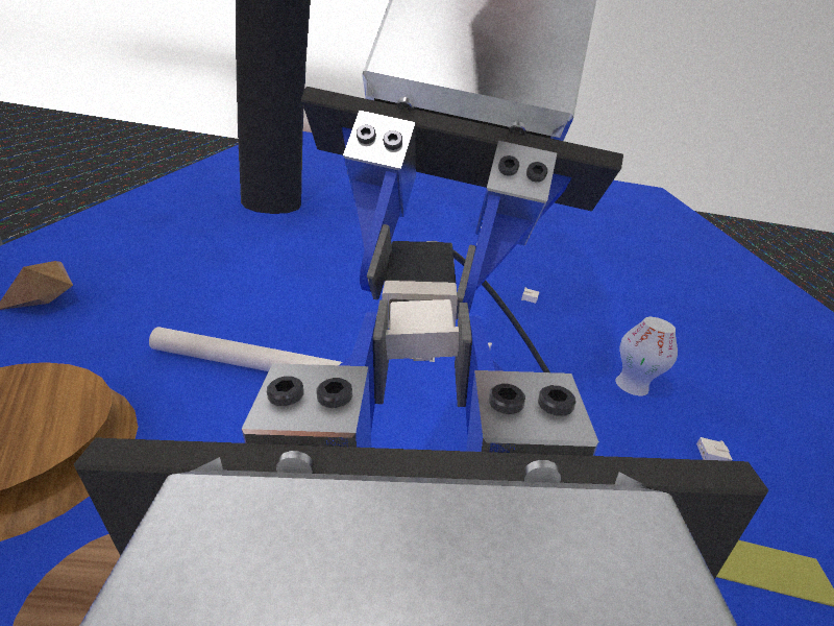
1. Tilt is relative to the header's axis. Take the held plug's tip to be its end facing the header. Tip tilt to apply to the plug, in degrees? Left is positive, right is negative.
-3°
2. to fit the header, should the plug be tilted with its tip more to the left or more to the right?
right
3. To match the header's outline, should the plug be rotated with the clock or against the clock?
with
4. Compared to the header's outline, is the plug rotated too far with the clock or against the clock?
against
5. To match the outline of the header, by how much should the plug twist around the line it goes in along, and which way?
Clockwise, 4°.
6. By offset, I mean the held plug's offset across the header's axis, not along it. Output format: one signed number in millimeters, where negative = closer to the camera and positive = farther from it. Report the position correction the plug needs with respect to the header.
1.5
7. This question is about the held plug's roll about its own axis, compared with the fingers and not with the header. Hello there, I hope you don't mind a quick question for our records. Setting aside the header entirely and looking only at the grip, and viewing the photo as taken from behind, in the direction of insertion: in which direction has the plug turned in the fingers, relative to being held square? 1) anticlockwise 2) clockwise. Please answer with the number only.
1
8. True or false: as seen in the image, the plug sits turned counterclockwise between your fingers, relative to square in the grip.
True
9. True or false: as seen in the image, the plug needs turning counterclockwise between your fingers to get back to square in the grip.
False
